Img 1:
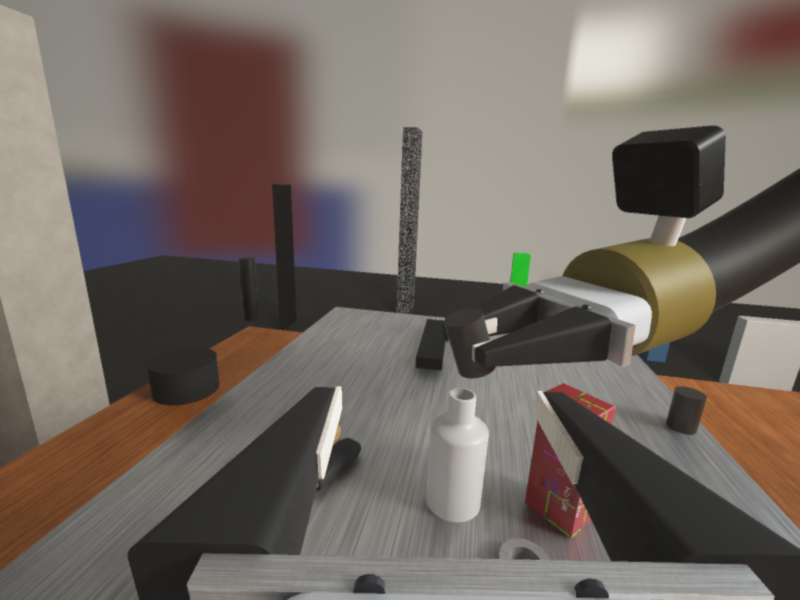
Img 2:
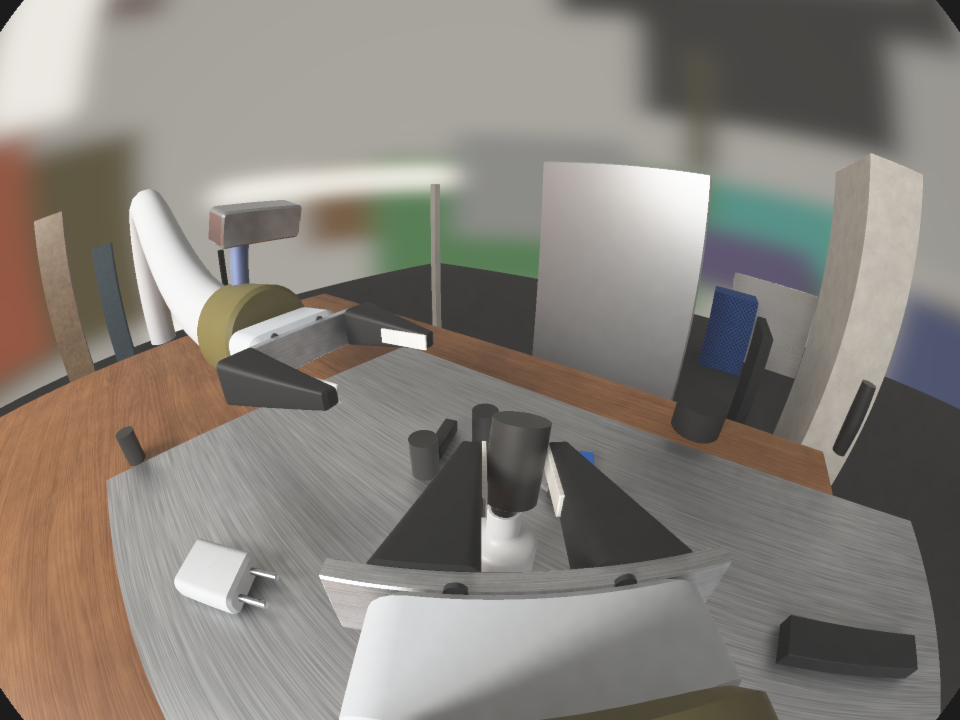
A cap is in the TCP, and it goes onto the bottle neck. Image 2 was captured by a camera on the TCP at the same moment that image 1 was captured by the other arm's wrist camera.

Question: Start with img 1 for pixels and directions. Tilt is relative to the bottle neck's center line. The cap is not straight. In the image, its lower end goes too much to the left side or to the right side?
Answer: right
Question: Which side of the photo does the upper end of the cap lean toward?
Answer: The left.
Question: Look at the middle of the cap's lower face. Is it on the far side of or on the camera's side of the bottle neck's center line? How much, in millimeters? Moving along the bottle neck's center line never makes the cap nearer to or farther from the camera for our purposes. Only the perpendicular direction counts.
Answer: Far side, 5.2 mm
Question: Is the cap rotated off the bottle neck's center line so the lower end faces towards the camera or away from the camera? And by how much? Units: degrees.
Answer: Away, 7 degrees
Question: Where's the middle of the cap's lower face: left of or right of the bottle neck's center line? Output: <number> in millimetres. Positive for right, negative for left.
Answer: 6.3
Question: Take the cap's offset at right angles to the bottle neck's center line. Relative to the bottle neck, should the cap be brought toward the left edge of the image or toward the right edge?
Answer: It should be brought toward the left edge.
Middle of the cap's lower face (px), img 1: (477, 368)
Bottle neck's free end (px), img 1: (462, 394)
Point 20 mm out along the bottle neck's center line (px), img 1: (465, 359)
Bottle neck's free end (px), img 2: (505, 507)
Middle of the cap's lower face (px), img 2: (509, 498)
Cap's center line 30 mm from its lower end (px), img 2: (522, 420)
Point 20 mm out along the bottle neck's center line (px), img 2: (508, 471)
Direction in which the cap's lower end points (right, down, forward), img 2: [-0.12, 0.99, 0.11]
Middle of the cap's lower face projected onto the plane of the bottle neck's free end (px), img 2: (506, 522)
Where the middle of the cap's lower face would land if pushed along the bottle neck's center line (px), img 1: (474, 391)
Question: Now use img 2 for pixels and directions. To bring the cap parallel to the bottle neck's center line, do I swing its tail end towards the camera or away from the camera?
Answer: Towards
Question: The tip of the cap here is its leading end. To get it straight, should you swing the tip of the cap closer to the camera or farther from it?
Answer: farther
